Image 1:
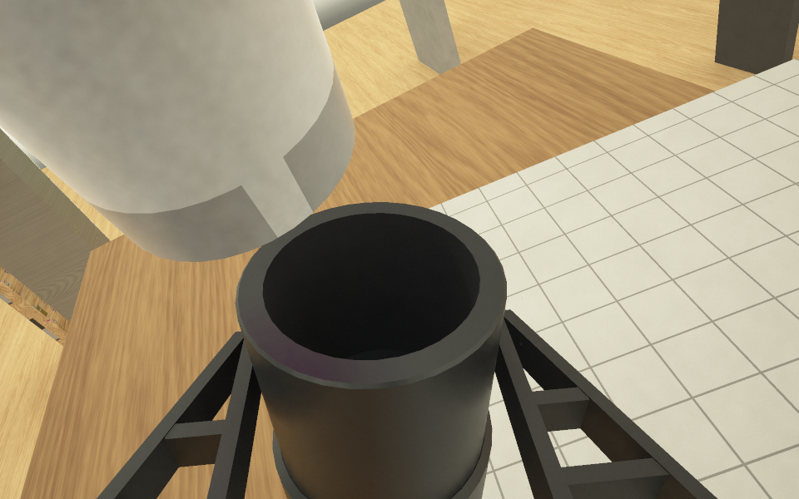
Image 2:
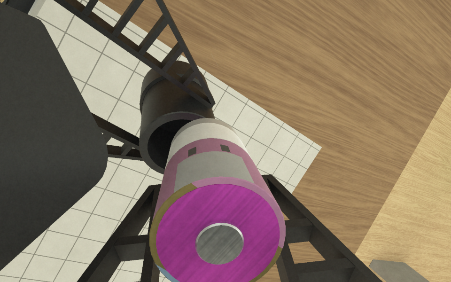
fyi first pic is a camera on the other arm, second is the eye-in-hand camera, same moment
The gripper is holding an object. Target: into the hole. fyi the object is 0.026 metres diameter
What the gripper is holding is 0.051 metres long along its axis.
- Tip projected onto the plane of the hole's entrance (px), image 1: (268, 285)
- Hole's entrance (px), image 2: (181, 147)
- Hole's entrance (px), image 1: (371, 274)
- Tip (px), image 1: (235, 158)
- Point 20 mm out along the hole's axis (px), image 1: (361, 132)
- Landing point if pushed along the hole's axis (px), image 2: (200, 125)
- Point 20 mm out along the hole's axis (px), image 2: (184, 179)

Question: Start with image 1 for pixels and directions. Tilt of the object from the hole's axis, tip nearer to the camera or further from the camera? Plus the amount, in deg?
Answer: Further, 15°

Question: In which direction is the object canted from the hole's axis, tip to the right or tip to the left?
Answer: Right
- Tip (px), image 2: (206, 153)
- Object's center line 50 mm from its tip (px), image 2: (219, 240)
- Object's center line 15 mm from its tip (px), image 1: (149, 27)
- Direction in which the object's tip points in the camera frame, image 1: [0.19, 0.54, 0.82]
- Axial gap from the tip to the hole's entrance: 18.2 mm

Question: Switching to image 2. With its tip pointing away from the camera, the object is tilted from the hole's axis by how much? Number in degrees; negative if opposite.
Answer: 20

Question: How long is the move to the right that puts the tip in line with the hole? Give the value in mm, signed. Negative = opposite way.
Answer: -9.3

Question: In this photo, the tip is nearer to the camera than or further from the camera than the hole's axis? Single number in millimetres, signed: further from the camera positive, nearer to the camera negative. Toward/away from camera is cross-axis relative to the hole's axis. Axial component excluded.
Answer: -9.5
